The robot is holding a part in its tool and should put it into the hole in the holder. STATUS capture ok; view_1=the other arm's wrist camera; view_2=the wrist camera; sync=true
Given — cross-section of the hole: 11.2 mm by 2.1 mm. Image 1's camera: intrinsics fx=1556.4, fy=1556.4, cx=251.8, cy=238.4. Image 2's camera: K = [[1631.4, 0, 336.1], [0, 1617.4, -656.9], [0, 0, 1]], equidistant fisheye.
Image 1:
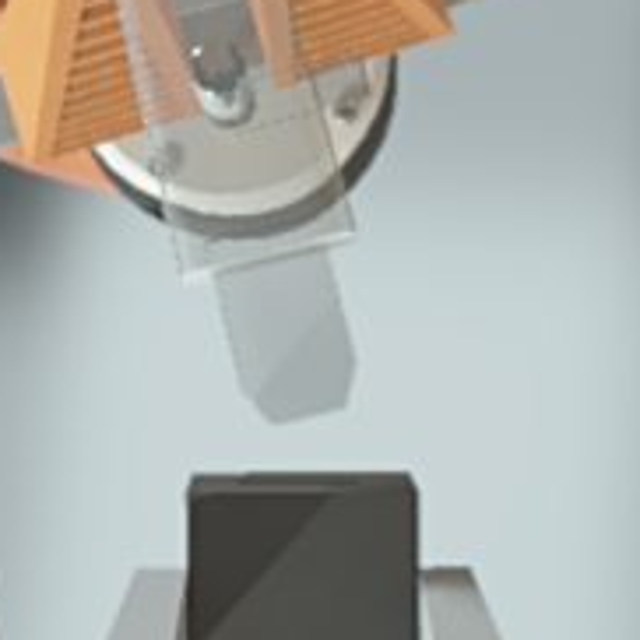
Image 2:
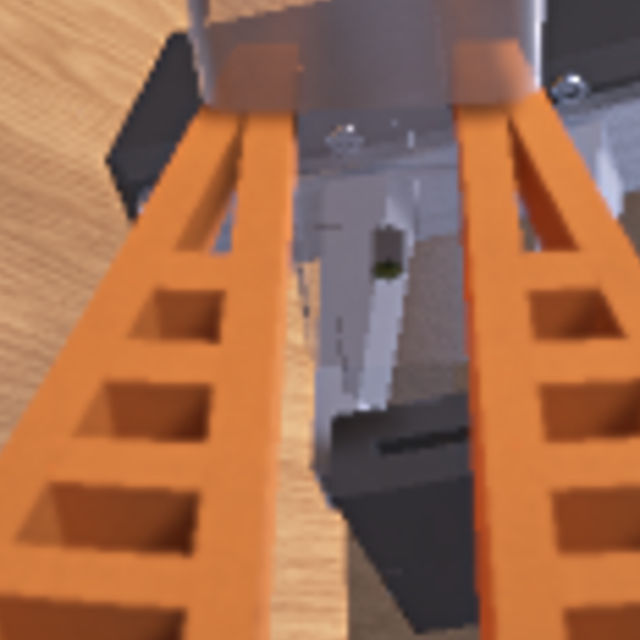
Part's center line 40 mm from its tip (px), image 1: [207, 15]
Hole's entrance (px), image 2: [426, 440]
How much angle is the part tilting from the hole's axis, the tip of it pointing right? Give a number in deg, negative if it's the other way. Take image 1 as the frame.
14
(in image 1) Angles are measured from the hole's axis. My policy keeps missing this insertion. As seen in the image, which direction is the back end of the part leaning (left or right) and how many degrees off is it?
Left, 14 degrees
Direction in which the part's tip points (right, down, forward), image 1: [0.24, 0.95, -0.18]
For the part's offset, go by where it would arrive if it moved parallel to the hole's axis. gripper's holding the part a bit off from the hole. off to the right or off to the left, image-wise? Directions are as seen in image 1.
to the right
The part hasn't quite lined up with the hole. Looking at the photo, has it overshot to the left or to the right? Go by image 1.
It has overshot to the right.
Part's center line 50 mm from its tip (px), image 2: [377, 118]
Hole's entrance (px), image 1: [301, 481]
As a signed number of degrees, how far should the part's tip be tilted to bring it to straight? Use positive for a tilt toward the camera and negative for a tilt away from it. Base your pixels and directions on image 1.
-10°
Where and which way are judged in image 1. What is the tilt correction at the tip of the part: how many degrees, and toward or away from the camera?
10° away from the camera
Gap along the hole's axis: 0.0061 m
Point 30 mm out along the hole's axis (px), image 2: [339, 264]
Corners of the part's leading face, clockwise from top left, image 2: [367, 397], [437, 395], [437, 404], [367, 406]
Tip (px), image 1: [309, 417]
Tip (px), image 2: [402, 400]
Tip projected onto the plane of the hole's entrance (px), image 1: [310, 483]
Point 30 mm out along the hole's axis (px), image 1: [298, 159]
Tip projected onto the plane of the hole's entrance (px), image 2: [418, 433]
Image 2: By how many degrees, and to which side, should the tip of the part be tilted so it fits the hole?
9° to the right
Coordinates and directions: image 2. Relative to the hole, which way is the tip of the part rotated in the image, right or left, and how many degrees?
Left, 9 degrees
